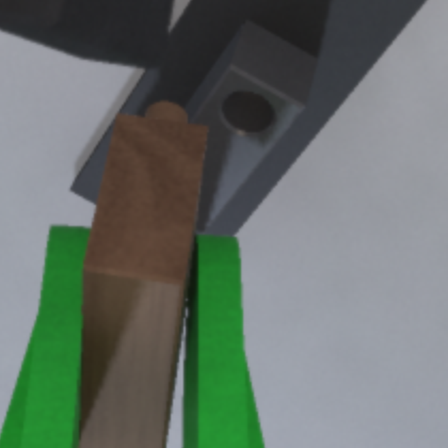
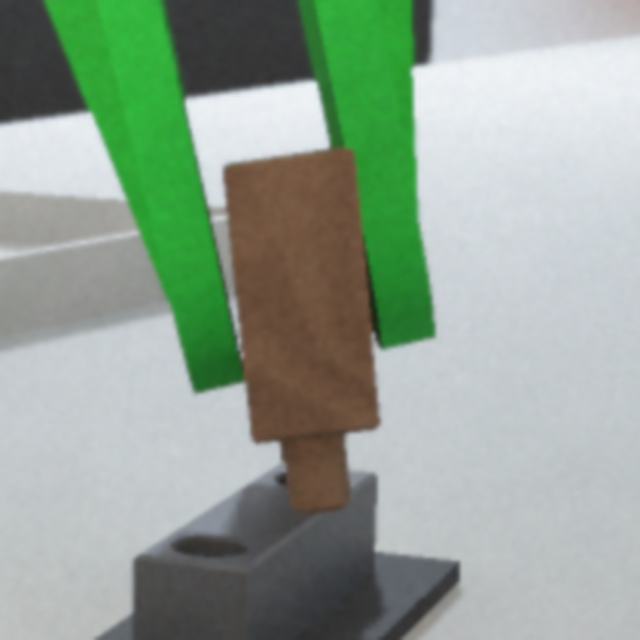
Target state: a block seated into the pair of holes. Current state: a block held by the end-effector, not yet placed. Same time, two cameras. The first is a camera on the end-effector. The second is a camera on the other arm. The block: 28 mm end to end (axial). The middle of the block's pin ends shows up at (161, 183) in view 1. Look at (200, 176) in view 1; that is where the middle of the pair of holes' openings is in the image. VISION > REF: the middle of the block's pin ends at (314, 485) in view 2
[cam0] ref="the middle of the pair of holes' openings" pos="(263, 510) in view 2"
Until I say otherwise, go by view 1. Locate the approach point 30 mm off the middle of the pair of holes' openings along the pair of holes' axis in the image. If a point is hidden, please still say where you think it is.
(135, 363)
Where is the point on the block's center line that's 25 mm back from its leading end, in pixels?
(130, 355)
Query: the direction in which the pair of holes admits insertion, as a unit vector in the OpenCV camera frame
[0.29, -0.57, 0.77]
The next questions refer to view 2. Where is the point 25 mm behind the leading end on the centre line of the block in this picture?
(284, 197)
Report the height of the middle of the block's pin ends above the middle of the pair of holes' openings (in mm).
2.1 mm
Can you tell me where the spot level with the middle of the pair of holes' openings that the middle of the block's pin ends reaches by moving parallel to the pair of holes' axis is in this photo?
(314, 508)
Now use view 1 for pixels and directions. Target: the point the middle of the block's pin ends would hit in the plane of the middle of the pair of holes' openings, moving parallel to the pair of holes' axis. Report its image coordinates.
(165, 172)
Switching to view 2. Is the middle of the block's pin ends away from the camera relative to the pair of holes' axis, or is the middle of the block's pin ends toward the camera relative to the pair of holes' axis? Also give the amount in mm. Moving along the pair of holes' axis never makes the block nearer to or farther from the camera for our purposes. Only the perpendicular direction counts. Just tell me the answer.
away, 0.8 mm
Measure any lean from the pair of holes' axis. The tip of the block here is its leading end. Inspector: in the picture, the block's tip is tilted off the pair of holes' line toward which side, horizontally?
Right
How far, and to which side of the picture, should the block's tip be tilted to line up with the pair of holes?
7.2° to the left
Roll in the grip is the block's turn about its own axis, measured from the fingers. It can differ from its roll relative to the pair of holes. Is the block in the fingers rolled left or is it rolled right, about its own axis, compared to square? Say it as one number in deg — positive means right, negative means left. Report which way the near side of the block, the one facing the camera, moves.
0.0
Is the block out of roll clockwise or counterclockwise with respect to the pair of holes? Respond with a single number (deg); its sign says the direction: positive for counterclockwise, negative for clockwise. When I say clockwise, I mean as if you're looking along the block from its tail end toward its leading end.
21.5
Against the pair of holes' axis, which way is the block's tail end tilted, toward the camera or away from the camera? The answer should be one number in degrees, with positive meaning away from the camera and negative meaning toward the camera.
4.9
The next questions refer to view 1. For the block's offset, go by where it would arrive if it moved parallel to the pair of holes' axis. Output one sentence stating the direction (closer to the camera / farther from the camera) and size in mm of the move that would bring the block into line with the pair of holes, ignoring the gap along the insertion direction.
Move it 1.4 mm closer to the camera.
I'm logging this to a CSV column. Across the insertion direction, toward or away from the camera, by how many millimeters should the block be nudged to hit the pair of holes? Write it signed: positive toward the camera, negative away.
1.4
